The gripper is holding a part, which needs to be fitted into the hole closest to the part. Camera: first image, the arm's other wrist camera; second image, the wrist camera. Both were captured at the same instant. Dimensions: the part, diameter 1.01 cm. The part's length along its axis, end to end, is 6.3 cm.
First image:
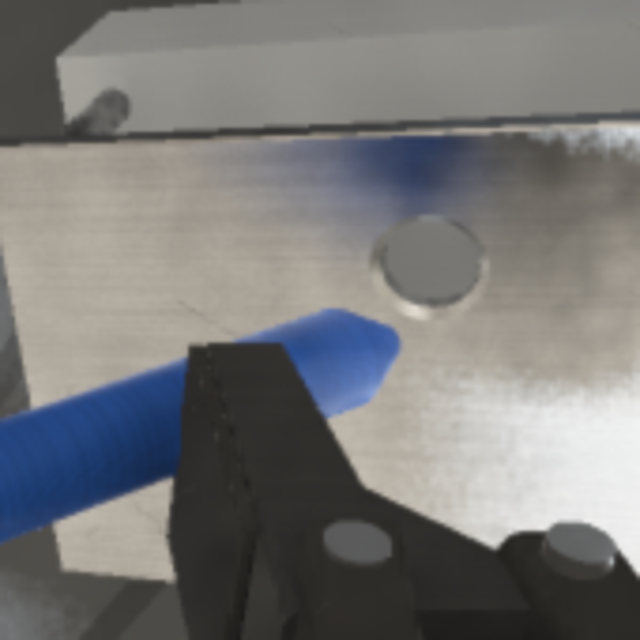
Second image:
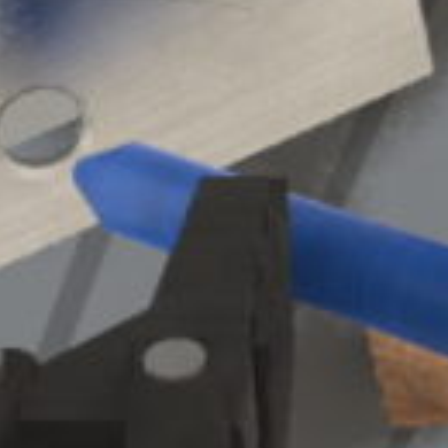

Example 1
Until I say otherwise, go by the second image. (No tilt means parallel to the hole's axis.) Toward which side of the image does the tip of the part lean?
Left

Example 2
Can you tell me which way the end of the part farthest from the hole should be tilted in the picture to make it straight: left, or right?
Left

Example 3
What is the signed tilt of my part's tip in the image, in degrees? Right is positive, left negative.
-31.5°

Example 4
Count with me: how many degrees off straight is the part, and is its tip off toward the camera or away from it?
11.7 degrees, toward the camera.

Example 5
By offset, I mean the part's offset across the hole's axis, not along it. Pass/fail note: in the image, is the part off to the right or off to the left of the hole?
Off to the right

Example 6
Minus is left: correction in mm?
-2 mm

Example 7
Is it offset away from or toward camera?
Toward

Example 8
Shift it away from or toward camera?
Away

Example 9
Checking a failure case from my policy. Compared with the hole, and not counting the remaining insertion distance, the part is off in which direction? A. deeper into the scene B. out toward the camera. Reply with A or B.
B
